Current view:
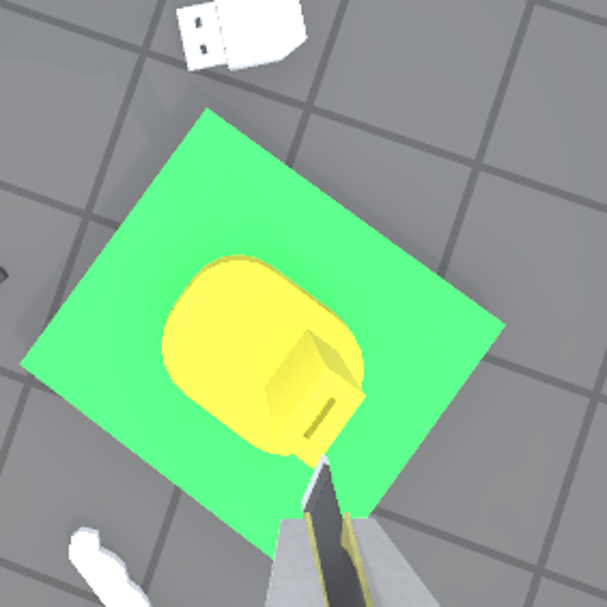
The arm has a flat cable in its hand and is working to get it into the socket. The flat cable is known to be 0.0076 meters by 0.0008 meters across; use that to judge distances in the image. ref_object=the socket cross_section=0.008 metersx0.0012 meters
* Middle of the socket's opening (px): [320, 418]
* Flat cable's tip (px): [314, 479]
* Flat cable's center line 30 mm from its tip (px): [332, 570]
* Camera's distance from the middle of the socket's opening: 13.5 cm
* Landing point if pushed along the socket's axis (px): [306, 452]
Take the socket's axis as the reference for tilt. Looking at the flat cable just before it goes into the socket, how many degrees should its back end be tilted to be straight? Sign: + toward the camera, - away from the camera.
-6°
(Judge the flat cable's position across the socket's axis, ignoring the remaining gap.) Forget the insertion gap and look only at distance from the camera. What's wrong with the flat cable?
Too far from the camera.
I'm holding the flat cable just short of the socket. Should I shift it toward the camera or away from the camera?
I should shift it toward the camera.
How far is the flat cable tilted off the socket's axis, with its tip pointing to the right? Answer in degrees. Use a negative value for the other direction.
1
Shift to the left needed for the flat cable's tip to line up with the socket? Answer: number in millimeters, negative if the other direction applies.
-3.9
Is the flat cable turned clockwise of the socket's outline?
No.
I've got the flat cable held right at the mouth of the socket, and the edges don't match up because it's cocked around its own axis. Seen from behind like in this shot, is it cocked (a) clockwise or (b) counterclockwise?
b
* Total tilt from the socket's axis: 6°
